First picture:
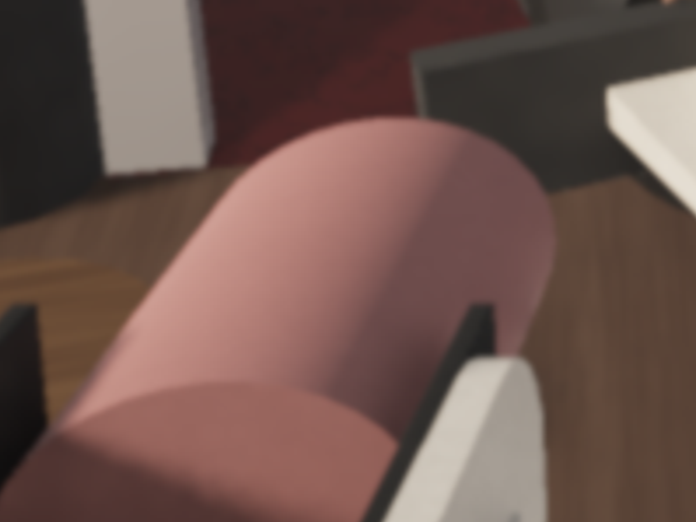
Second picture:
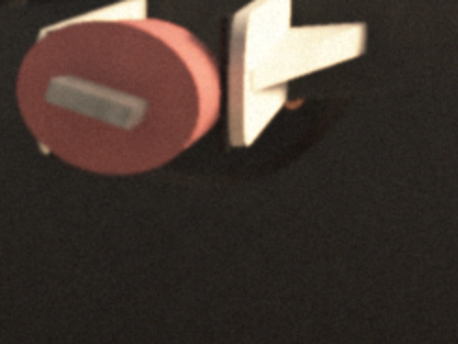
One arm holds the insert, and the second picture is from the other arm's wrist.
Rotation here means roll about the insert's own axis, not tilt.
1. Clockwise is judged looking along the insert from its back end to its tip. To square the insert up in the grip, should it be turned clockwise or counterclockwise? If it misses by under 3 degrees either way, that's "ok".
clockwise
